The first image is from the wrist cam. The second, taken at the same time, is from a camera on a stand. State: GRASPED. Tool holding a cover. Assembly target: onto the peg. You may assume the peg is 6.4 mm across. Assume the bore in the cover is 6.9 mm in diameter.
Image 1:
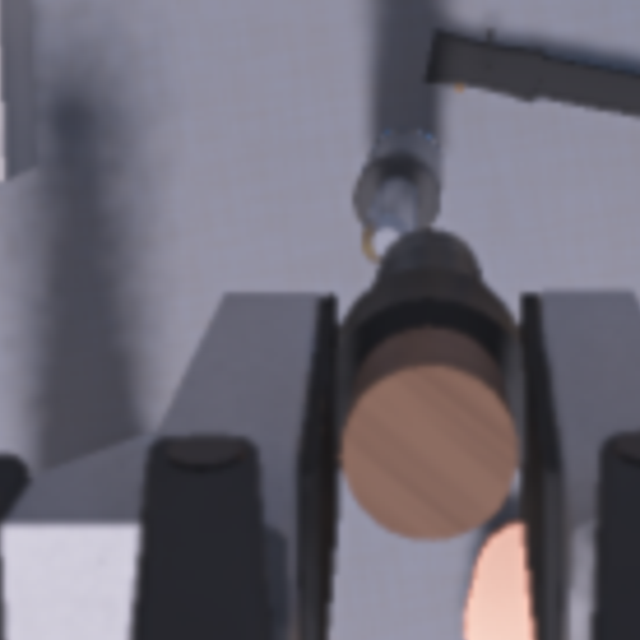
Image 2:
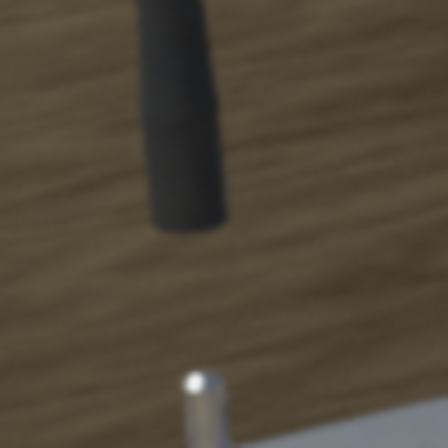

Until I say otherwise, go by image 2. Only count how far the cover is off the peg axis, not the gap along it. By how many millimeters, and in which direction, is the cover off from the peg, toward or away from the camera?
5.3 mm toward the camera
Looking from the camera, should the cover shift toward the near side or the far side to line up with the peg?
Far side
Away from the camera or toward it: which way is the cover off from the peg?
toward
